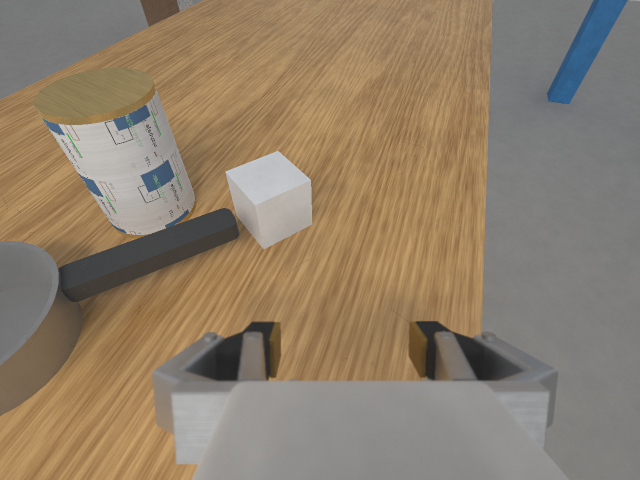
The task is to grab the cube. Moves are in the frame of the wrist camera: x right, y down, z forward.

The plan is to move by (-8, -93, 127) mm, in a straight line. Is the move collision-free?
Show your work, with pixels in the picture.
Path of the gripper's tip: (344, 338) to (322, 174)
Height above the table: 81 mm to 48 mm
After 132 mm, a finger hits the cube at (271, 197).
Answer: No.

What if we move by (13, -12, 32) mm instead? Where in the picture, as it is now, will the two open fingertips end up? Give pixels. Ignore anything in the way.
(313, 297) and (417, 296)

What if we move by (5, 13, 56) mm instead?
(301, 332) and (393, 332)
